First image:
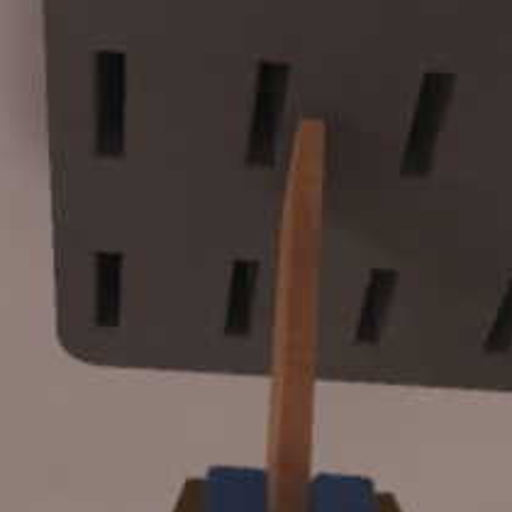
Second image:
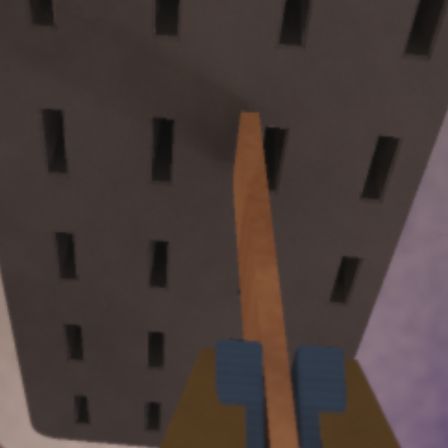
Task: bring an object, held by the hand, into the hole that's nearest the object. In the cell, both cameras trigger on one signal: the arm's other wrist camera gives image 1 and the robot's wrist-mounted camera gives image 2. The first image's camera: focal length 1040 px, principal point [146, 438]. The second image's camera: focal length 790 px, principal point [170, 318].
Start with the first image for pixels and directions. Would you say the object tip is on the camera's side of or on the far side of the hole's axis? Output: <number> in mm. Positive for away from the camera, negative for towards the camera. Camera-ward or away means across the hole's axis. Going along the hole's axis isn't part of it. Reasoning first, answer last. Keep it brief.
The first image: tip at [303, 163], hole at [268, 118]
The second image: tip at [245, 147], hole at [270, 161]
Let g be the gap along the axis, d the offset away from the first image's camera, and s the offset to the right in the first image
s ≈ 4.7 mm
In the first image it looks 6.8 mm out along the axis: 0.54 g + 0.84 d - 0.02 s = 6.8
In the second image it looks -3.0 mm out along the axis: 0.64 g - 0.77 d + 0.05 s = -3.0
Solving: g = 2.7 mm, d = 6.5 mm
So: 6.5

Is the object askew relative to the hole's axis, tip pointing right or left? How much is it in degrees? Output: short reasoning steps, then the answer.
Tip at [303, 163]
50 mm back along its center line: [287, 442]
If it were straight, that would be at [322, 420]
The difference has a component of 35.7 px left
At about 8.59 px/mm, that's 35.7 / 8.59 = 4.2 mm
Its back end leans asin(4.2 / 50) = 5° that way, so its tip points right
So: 5° right

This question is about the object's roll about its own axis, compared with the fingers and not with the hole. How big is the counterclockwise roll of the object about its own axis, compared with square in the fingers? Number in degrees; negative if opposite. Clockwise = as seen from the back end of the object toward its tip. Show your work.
Across its tip, its midline runs from [291, 162] to [315, 165]
Square in the fingers, that would run from [291, 162] to [315, 165]
So it's rolled about 0°
So: 0

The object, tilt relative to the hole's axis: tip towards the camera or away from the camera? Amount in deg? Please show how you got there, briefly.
If it were straight, the object would be seen about 35° from end-on
It's seen about 40° from end-on
Its back end leans 40 - 35 = 5° away from the camera, so its tip points towards the camera
So: 5° towards

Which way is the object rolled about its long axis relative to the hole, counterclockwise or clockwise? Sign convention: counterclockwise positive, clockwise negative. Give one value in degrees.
0

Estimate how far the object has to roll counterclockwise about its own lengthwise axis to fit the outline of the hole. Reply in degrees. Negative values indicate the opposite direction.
0

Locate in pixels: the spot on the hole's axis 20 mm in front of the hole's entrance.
[271, 203]

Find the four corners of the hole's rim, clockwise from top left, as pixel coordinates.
[260, 63], [290, 65], [274, 168], [247, 166]

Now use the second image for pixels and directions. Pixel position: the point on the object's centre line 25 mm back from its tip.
[252, 225]

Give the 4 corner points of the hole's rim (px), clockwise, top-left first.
[265, 128], [286, 130], [274, 192], [255, 191]

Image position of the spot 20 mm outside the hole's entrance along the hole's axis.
[269, 228]

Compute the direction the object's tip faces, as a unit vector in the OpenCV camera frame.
[0.01, -0.72, 0.69]

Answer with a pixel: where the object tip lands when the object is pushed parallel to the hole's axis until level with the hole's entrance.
[245, 138]

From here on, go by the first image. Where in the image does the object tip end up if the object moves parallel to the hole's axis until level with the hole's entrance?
[302, 153]

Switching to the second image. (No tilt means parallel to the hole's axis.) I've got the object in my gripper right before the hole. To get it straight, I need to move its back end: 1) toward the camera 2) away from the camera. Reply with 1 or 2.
2

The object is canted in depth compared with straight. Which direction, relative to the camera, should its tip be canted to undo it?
Toward the camera
